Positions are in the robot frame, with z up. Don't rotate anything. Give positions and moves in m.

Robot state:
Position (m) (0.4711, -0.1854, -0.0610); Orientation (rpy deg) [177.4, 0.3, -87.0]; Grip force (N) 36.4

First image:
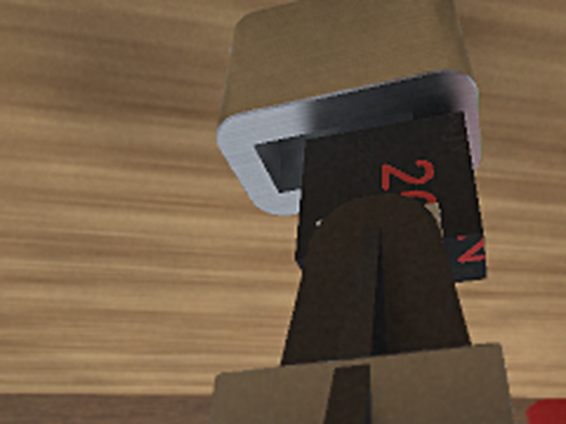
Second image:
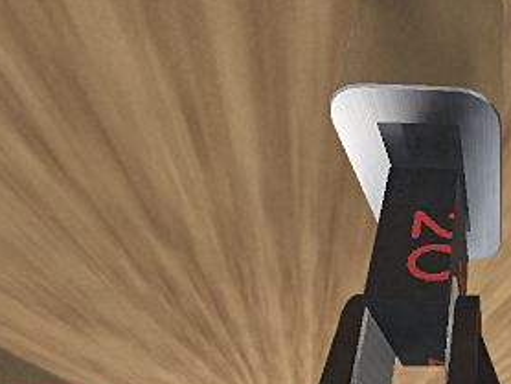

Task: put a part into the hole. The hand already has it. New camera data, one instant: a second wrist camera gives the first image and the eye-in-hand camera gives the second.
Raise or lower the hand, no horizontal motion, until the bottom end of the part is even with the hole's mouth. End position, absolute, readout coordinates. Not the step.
(0.4711, -0.1854, -0.0620)

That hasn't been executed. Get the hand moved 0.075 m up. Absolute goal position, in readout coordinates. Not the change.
(0.4711, -0.1854, 0.0140)
